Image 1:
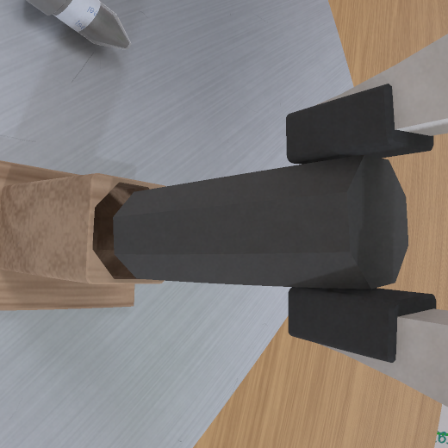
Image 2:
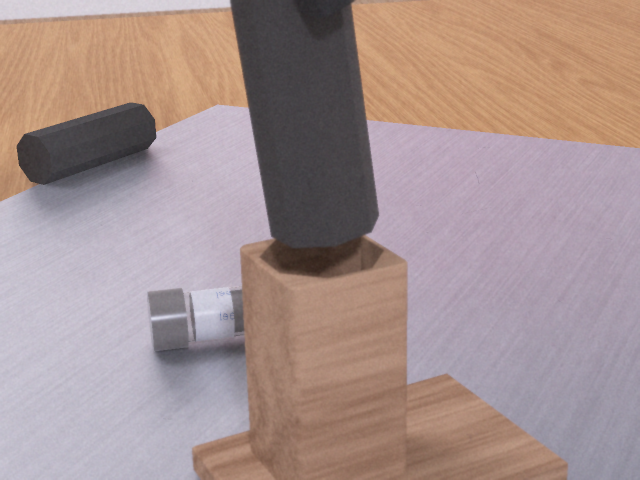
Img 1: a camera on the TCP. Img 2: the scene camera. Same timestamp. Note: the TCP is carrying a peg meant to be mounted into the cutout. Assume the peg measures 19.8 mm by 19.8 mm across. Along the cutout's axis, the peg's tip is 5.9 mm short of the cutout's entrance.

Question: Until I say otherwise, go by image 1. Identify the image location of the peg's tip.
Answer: x=149, y=234

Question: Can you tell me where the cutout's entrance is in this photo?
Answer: x=131, y=231

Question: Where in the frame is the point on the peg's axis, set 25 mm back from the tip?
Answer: x=225, y=231

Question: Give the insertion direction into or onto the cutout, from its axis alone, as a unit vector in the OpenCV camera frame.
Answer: [-0.79, 0.04, 0.61]

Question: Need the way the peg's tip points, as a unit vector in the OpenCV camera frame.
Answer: [-0.72, 0.08, 0.69]

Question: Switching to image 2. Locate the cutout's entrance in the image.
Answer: x=321, y=253

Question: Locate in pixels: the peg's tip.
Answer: x=325, y=225

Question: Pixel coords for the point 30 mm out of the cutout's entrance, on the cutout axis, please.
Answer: x=318, y=103

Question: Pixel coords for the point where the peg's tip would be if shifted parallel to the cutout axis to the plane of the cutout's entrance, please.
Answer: x=326, y=254

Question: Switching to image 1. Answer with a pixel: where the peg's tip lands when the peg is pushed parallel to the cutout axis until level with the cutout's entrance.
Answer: x=133, y=234

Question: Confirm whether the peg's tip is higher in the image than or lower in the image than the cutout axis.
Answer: lower

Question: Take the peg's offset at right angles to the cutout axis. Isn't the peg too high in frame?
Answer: No

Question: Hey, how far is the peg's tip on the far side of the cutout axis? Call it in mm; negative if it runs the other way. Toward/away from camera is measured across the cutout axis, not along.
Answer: 0.5

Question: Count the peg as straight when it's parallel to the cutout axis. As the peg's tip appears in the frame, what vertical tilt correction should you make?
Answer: Tip tilted up

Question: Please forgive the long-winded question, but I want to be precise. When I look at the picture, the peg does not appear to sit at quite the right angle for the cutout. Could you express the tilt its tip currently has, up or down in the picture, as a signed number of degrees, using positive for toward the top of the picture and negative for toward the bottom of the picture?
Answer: -2°

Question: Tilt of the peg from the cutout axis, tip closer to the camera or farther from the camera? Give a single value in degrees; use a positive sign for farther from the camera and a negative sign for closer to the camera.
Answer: 7

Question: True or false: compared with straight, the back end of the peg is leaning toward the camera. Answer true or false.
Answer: true
